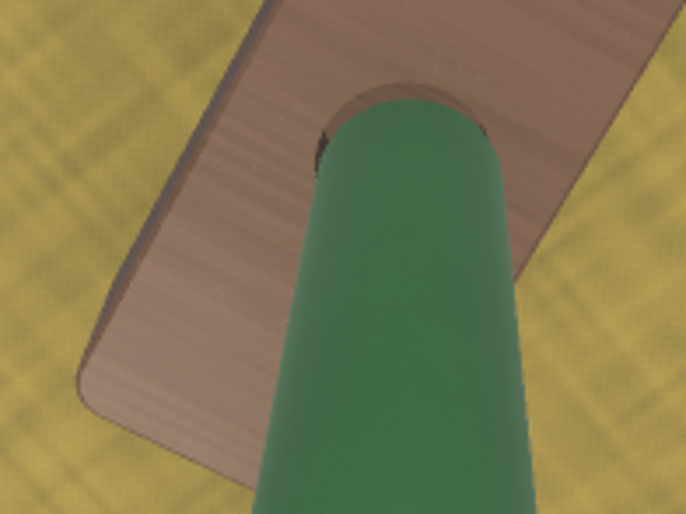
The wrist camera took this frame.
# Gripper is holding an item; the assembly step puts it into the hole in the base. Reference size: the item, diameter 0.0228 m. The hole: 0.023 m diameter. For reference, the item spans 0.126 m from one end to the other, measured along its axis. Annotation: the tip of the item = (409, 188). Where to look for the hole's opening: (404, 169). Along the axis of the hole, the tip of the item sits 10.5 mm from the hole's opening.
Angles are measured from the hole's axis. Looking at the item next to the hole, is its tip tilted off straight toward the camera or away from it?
Its tip is tilted off toward the camera.

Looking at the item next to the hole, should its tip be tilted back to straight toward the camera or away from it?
Its tip should be tilted back away from the camera.

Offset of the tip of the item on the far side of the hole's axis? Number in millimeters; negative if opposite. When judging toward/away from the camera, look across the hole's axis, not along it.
-1

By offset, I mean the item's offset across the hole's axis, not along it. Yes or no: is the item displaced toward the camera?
Yes

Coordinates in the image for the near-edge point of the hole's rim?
(401, 82)

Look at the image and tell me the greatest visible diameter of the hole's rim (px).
180

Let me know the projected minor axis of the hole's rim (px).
170

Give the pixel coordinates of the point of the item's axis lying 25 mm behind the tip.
(406, 270)

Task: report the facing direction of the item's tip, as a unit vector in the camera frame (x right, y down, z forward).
[0.02, -0.31, 0.95]

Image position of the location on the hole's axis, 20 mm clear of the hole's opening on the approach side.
(406, 223)

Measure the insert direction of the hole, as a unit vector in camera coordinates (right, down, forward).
[0.00, -0.28, 0.96]

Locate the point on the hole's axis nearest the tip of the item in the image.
(405, 196)
